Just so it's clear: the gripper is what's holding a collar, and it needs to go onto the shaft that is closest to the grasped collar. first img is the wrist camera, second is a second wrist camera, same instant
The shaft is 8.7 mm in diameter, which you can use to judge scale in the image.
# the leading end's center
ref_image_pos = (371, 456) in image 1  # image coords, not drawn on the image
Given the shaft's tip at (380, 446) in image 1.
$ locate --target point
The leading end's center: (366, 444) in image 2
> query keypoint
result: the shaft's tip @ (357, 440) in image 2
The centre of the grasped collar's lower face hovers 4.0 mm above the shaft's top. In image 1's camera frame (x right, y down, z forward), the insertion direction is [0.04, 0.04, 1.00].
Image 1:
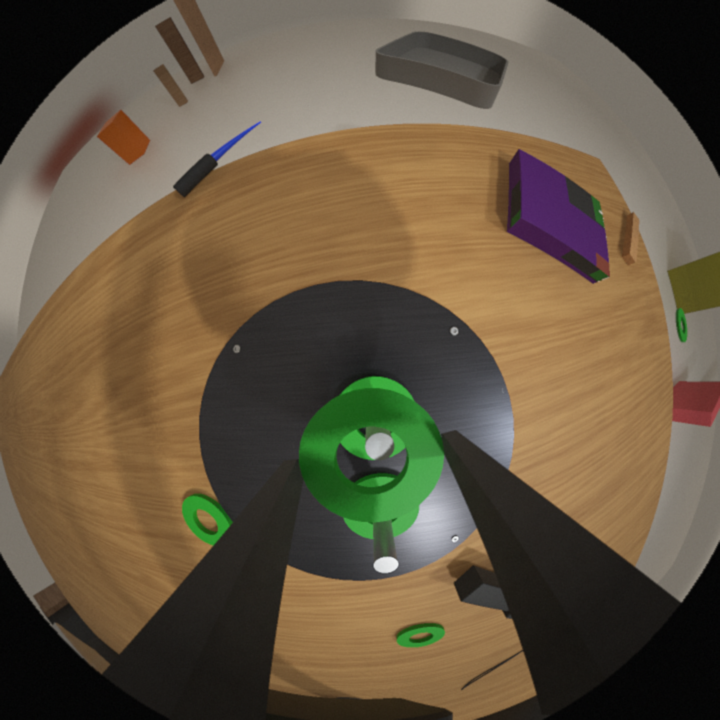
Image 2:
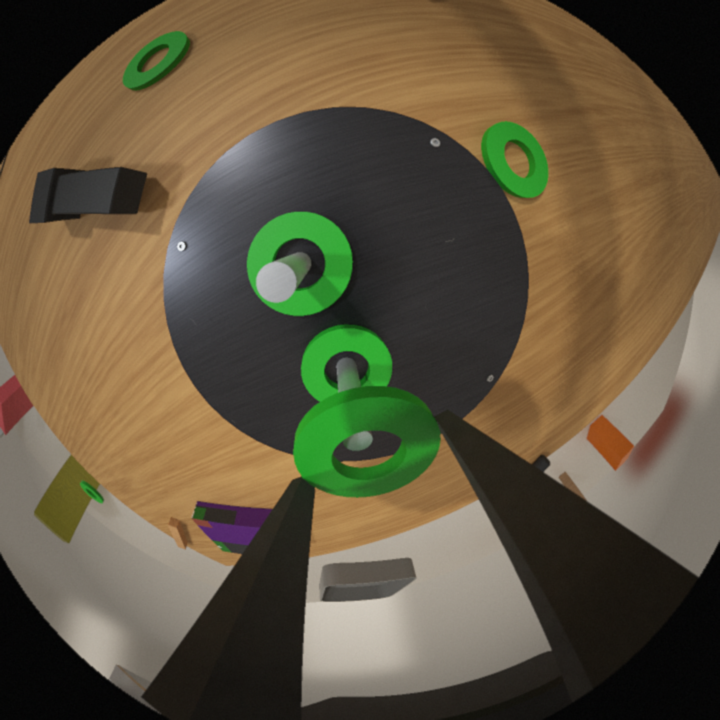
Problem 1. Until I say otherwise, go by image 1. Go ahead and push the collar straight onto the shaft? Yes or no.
Yes. It's lined up and straight, so push it straight on.
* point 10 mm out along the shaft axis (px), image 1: (381, 458)
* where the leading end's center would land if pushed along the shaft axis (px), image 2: (364, 434)
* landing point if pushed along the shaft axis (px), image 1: (371, 451)
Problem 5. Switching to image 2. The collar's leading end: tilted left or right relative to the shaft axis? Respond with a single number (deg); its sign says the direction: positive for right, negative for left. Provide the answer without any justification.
0
